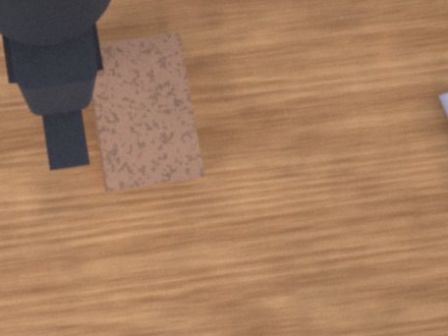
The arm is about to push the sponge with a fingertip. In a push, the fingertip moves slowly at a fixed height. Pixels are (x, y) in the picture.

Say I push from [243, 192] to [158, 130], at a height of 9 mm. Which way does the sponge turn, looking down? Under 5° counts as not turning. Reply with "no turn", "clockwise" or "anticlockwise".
clockwise
